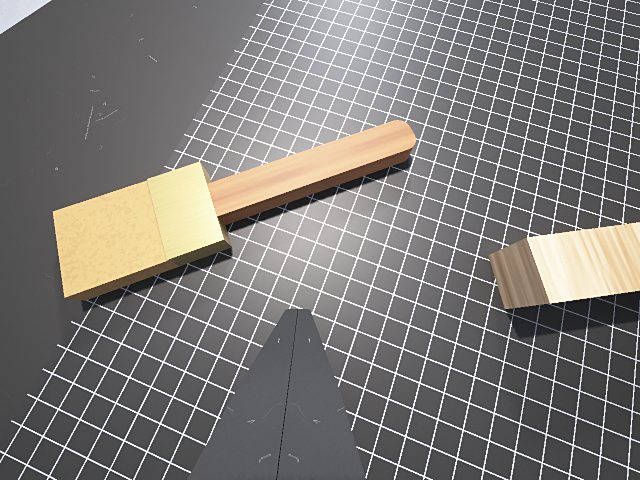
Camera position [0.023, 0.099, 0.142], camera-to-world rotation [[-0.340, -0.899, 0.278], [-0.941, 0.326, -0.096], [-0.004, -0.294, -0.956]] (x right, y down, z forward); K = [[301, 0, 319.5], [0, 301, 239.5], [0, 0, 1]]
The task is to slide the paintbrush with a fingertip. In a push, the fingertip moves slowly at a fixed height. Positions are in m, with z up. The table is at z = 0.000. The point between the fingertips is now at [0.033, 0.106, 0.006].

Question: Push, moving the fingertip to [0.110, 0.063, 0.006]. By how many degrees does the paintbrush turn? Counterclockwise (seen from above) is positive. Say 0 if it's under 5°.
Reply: 14
